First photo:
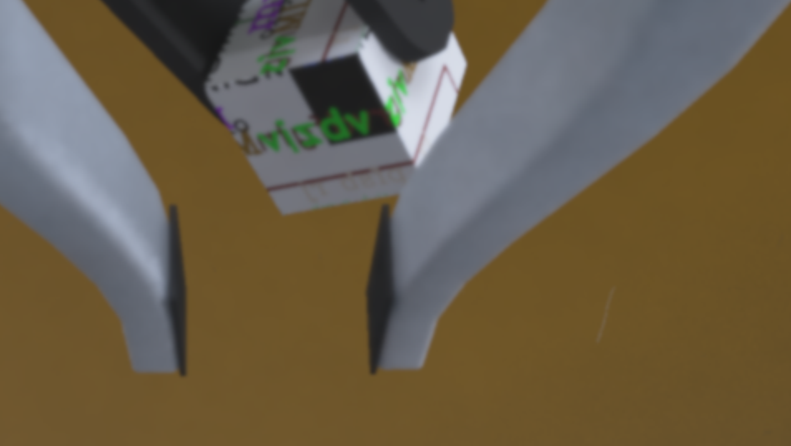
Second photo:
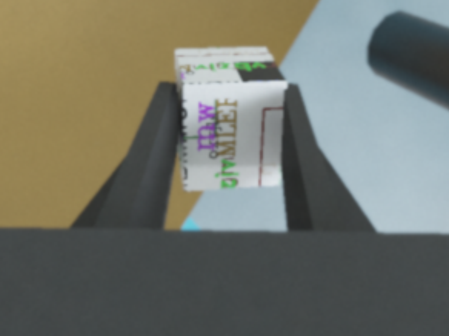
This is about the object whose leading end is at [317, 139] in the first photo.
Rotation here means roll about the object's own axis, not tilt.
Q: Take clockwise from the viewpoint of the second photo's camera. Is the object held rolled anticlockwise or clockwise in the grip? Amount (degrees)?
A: anticlockwise, 10 degrees

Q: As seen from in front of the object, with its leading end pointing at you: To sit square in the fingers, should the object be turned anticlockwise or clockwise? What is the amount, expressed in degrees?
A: anticlockwise, 10 degrees

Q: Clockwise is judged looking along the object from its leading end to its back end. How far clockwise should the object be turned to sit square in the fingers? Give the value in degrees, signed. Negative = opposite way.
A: -10

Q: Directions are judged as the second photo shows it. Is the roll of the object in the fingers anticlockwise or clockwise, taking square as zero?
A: anticlockwise
